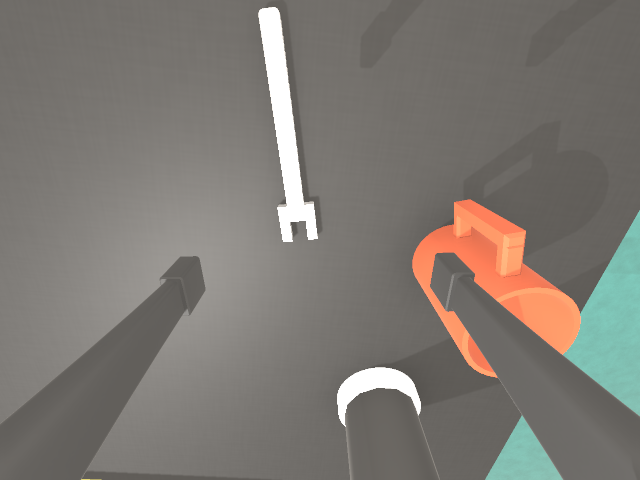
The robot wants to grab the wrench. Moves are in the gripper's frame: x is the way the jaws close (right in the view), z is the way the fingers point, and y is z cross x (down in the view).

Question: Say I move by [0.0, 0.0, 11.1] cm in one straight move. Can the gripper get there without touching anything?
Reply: Yes.

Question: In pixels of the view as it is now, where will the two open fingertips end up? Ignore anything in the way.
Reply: [256, 196] and [376, 195]
